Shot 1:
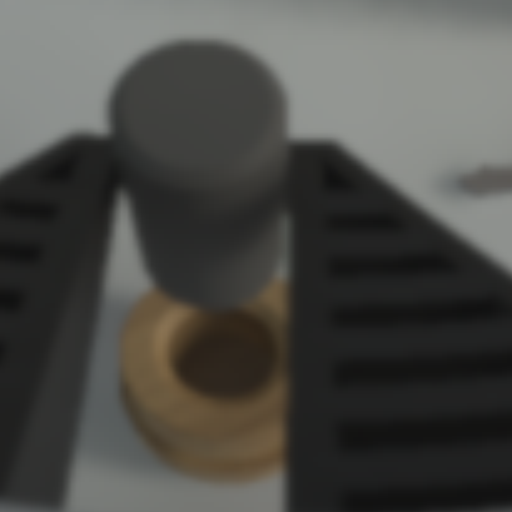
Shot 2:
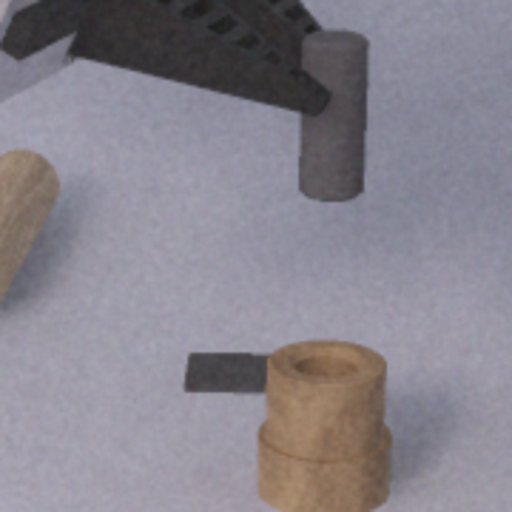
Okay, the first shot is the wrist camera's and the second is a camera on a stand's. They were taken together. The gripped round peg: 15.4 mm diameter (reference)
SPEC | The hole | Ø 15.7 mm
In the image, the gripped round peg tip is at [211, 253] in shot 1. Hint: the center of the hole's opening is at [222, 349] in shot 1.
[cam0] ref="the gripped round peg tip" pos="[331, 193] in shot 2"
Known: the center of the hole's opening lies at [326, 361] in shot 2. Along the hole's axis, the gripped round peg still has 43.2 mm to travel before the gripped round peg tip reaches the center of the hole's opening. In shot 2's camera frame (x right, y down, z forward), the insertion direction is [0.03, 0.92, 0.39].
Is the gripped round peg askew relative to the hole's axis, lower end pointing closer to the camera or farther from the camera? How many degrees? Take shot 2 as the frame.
0°
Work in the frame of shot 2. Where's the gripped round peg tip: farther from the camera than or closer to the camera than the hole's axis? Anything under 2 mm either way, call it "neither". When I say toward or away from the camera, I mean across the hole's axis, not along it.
neither
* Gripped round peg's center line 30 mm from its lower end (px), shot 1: [200, 143]
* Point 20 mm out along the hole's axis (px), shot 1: [217, 311]
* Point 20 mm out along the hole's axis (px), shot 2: [328, 285]
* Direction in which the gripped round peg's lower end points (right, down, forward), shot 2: [0.03, 0.92, 0.39]
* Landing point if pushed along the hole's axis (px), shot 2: [326, 361]
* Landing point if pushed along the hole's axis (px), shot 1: [222, 348]
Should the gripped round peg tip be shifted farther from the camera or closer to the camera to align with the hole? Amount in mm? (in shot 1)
0.0 mm
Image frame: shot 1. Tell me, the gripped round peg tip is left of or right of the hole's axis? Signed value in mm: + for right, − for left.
0.1
